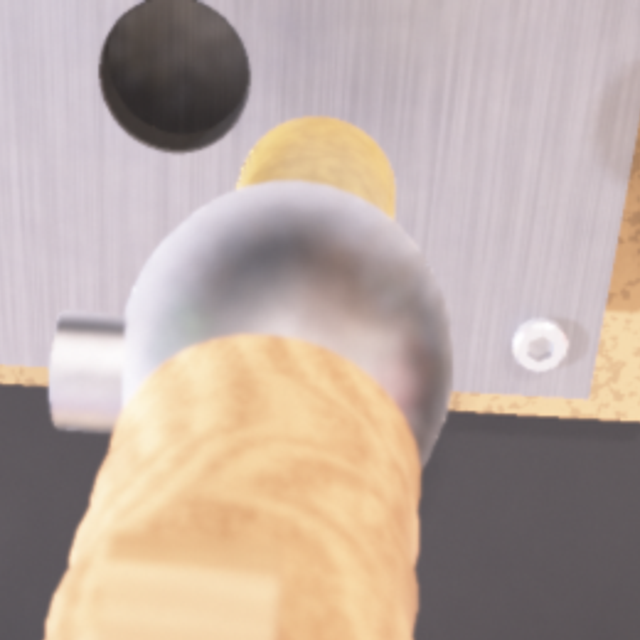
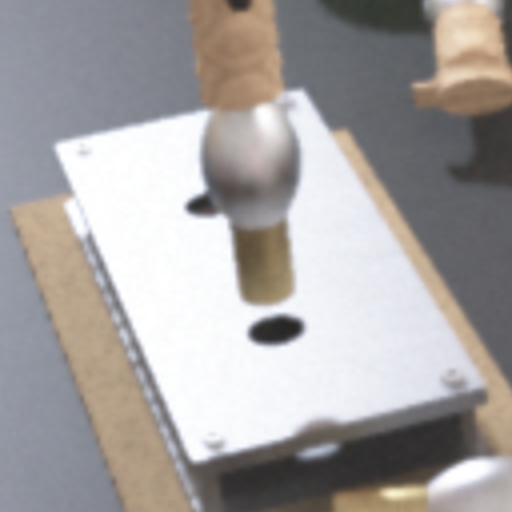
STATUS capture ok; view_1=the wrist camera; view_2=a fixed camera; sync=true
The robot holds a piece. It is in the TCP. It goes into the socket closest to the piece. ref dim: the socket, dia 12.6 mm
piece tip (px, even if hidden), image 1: (317, 195)
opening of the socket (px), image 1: (174, 77)
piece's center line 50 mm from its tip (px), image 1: (256, 516)
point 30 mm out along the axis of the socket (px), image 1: (134, 206)
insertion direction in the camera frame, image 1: [0.06, -0.62, 0.78]
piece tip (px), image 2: (267, 293)
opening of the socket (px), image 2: (276, 330)
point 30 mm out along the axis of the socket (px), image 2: (259, 208)
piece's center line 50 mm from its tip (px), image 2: (239, 75)
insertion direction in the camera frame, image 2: [0.11, 0.92, 0.38]
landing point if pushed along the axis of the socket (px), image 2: (277, 363)
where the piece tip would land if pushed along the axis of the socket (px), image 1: (322, 122)
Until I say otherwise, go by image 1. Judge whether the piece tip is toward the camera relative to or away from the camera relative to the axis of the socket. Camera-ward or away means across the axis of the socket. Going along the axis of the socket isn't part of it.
away
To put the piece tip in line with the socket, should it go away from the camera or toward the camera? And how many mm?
toward, 1.2 mm
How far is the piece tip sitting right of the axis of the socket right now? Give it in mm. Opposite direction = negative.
13.1
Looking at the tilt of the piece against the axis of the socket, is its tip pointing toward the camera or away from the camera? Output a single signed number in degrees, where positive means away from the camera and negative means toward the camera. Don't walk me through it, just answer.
0.7
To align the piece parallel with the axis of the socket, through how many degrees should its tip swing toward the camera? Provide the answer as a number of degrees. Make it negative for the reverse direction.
0.7
